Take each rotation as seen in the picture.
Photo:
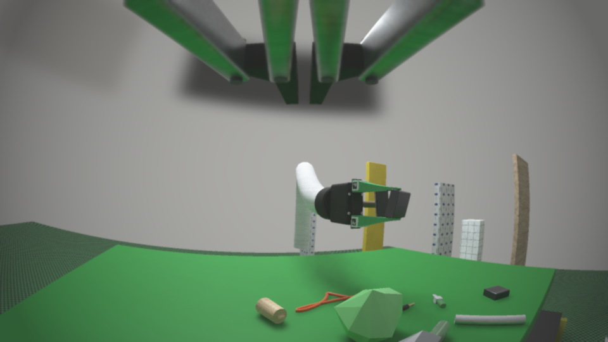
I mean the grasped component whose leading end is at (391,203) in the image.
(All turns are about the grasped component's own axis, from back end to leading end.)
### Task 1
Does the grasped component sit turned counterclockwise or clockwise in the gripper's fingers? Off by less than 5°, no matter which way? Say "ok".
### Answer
clockwise
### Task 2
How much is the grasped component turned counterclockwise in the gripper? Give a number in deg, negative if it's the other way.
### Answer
-14.5
